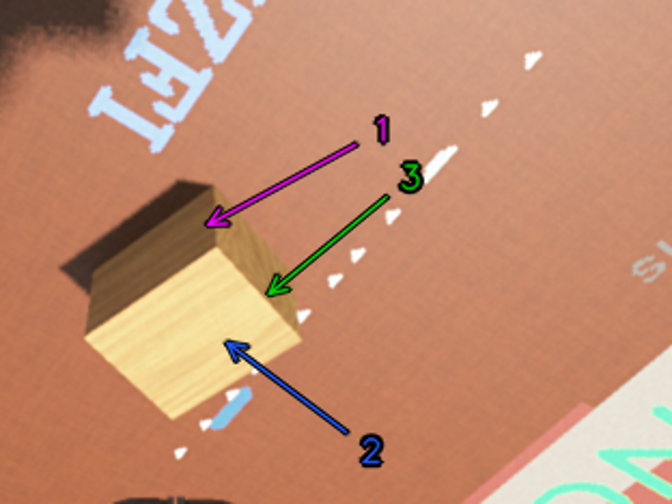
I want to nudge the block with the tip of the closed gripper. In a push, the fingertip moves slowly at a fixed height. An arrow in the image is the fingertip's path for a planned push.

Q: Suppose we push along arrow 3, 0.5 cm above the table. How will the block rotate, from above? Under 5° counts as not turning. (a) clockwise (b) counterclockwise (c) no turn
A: a
